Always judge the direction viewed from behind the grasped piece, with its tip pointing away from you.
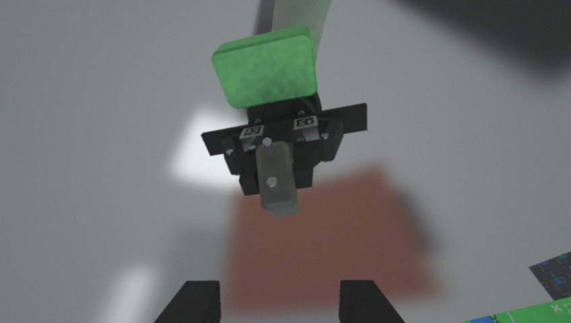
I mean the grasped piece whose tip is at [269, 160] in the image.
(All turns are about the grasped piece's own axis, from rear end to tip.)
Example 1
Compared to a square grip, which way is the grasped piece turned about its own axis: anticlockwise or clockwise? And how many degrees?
clockwise, 3°

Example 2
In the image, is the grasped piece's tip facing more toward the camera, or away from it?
toward
